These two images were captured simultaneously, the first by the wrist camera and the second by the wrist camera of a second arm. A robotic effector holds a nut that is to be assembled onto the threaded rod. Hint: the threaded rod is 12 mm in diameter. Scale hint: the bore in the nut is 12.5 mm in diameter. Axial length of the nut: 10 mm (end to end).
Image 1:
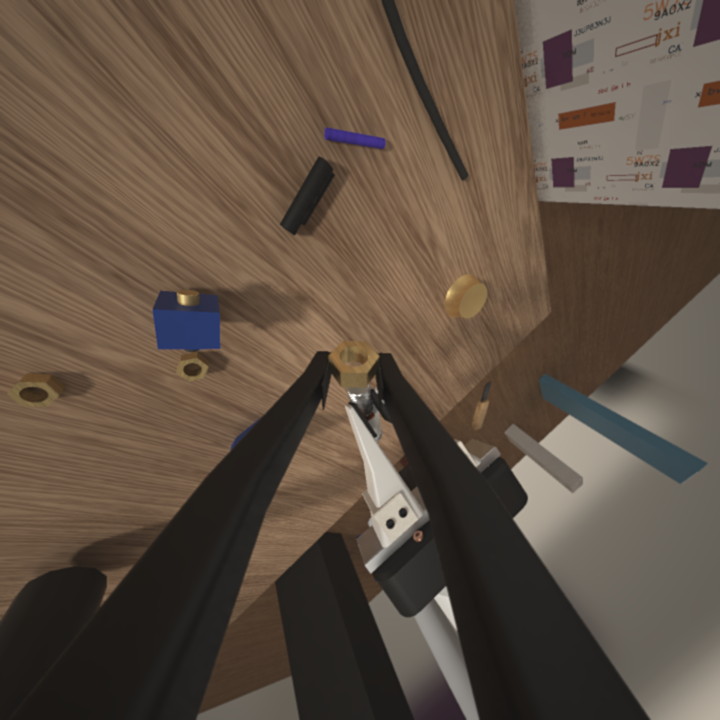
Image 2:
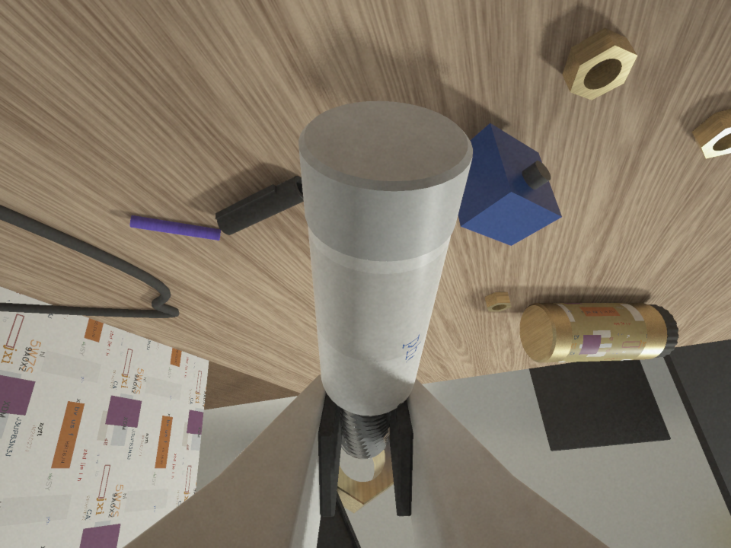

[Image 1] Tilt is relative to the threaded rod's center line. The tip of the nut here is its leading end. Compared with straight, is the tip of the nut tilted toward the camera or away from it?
The tip is tilted 7° toward the camera.
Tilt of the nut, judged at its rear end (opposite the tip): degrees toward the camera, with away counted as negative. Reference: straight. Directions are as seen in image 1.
-7°
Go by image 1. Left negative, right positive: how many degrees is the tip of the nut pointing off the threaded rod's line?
-11°
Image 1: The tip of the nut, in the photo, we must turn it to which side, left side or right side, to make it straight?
right
